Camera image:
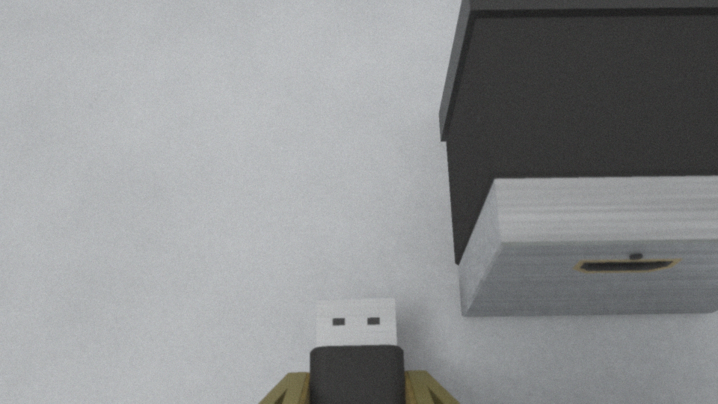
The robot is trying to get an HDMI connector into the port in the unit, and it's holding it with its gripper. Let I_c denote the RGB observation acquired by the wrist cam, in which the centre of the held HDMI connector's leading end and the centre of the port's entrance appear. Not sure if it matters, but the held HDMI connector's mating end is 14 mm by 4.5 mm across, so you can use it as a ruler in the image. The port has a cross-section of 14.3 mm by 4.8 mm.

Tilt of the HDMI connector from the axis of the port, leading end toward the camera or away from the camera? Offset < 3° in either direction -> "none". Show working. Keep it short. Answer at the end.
Leading end at [355, 301]
10 mm back along its center line: [356, 356]
If it were straight, that would be at [356, 356]
The difference has a component of 0.0 px away from the camera
At about 1.52 px/mm, that's 0.0 / 1.52 = 0.0 mm
Its tail end leans asin(0.0 / 10) = 0° that way
=> none

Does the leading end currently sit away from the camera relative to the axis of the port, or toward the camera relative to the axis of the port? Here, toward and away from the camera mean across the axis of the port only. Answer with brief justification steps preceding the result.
Leading end at [355, 301], port at [624, 266]
Gap along the axis ≈ 1.1 mm
Pushed straight in, it lands at [355, 295]
Its miss has a component of 10.8 px away from the camera
Scale that way ≈ 1.67 px/mm
Offset = 10.8 / 1.67 = 6.5 mm
=> Away

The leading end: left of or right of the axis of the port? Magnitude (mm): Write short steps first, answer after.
Leading end at [355, 301], port at [624, 266]
Gap along the axis ≈ 1.1 mm
Pushed straight in, it lands at [355, 295]
Its miss has a component of 269.2 px left
Scale that way ≈ 5.88 px/mm
Offset = 269.2 / 5.88 = 45.8 mm
=> Left, 45.8 mm

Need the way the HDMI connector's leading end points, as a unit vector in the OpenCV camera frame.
[-0.02, -0.92, 0.40]
